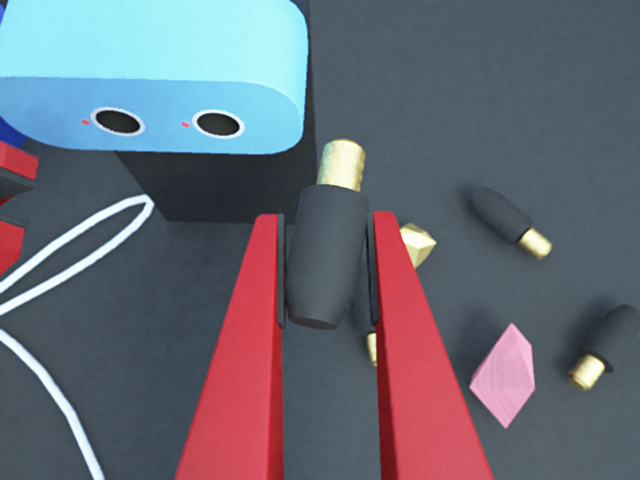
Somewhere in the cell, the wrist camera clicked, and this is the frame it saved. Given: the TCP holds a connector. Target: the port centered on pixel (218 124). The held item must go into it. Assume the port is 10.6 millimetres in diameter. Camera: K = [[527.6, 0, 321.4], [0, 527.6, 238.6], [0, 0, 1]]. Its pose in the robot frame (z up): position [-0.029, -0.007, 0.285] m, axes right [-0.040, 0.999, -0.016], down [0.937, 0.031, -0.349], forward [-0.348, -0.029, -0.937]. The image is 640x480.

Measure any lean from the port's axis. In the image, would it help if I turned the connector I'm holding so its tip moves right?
No
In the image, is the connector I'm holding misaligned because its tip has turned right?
Yes
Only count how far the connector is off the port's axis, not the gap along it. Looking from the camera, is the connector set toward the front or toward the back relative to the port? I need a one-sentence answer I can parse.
It is set toward the front.
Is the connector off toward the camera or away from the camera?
toward the camera
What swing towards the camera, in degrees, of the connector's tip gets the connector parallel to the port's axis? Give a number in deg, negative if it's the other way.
-1
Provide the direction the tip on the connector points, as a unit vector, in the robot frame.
[-0.99, 0.14, 0.00]
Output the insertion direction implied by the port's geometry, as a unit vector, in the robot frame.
[-1.00, 0.00, 0.00]
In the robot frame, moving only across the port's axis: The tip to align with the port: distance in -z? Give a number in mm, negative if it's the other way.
+2
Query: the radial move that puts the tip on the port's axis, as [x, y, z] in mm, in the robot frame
[0.0, -31.2, -2.1]
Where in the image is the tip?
[345, 147]
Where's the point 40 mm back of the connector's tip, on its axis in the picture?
[314, 311]
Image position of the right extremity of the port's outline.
[240, 126]
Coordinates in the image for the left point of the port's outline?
[196, 122]
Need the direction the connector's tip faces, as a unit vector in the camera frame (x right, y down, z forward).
[0.17, -0.92, 0.34]
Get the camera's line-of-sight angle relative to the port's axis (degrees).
59°
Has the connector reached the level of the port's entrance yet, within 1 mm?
no
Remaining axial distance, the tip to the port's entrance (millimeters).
7 mm
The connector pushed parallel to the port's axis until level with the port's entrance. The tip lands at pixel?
[346, 123]
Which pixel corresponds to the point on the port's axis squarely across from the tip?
[215, 148]
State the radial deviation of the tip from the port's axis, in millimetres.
31 mm
